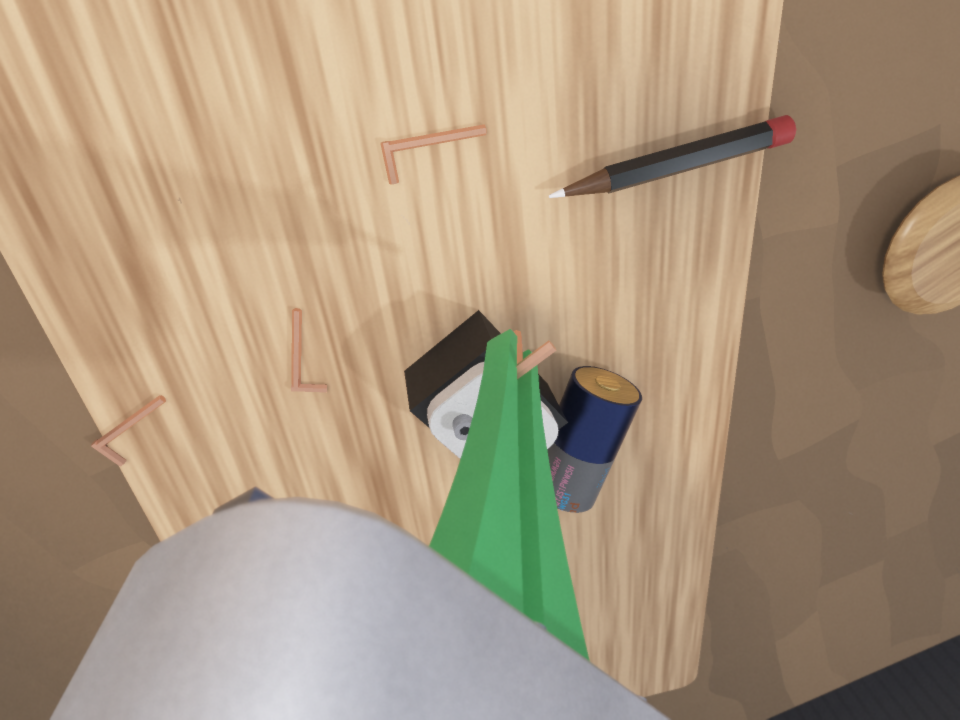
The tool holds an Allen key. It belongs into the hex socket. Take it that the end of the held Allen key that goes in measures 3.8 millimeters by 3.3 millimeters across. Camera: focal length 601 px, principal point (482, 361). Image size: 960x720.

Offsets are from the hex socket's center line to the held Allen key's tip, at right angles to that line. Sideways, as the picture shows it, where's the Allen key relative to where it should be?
Too far right

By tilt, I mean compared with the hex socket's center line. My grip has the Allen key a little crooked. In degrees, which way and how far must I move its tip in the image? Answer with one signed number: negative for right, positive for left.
9°

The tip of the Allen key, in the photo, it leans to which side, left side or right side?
right

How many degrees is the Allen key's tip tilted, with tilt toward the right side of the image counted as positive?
9°

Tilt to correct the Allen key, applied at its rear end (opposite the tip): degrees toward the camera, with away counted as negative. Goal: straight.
-14°

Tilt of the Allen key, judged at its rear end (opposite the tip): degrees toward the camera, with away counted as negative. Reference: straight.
14°

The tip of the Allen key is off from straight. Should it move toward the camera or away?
toward

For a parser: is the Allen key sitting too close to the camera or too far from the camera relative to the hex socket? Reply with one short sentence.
It is too close to the camera.

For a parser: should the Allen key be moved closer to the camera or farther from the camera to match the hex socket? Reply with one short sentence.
It should be moved farther from the camera.
